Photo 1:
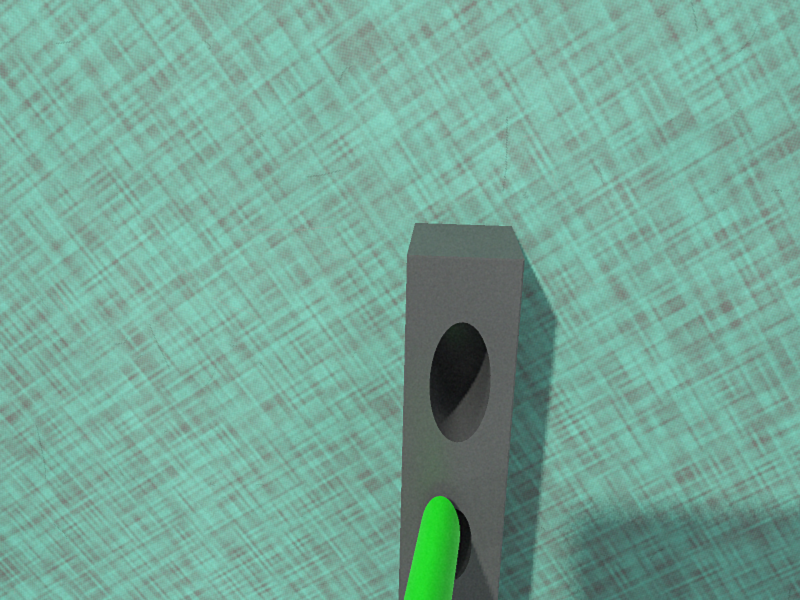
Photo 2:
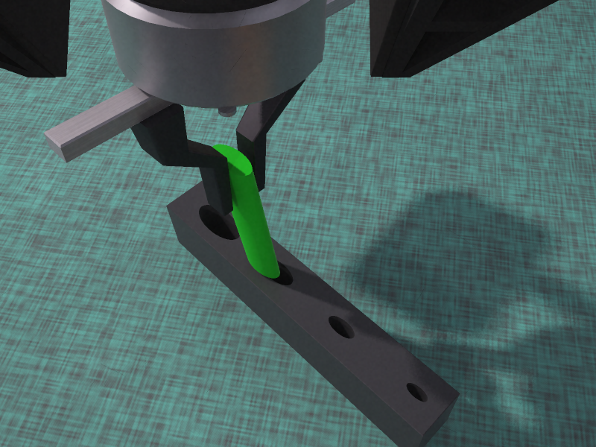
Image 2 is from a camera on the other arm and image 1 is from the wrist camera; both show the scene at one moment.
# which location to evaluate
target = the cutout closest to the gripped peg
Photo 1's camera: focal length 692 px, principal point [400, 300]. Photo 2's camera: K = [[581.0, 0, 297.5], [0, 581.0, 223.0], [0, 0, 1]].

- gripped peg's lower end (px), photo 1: [440, 533]
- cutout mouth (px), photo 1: [451, 545]
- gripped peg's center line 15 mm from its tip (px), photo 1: [432, 579]
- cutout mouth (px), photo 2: [276, 270]
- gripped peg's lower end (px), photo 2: [263, 264]
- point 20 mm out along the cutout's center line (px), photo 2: [273, 246]
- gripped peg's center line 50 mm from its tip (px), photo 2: [244, 201]
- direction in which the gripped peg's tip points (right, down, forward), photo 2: [0.10, 0.54, 0.83]
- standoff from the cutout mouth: 3.1 mm
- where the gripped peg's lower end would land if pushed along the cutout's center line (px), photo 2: [264, 267]
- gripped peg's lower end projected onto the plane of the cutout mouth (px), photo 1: [440, 525]
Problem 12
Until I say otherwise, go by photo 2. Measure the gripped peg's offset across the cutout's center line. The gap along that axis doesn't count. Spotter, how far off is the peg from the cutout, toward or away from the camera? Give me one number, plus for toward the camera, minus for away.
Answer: -2.6 mm
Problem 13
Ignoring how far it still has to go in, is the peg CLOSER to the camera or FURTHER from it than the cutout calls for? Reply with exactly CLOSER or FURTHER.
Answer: FURTHER
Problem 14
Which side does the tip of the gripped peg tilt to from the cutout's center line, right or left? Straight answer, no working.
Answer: right
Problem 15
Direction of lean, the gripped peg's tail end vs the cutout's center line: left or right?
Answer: left
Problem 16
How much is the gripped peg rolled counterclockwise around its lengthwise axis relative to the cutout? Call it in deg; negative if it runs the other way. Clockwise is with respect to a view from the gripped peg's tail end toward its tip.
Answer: 1
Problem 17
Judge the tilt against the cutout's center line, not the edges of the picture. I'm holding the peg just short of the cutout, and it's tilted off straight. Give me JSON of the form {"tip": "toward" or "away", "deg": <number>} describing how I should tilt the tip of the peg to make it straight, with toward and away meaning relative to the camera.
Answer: {"tip": "toward", "deg": 3}
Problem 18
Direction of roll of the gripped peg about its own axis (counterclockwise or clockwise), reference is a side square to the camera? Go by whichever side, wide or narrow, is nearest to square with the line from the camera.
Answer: counterclockwise
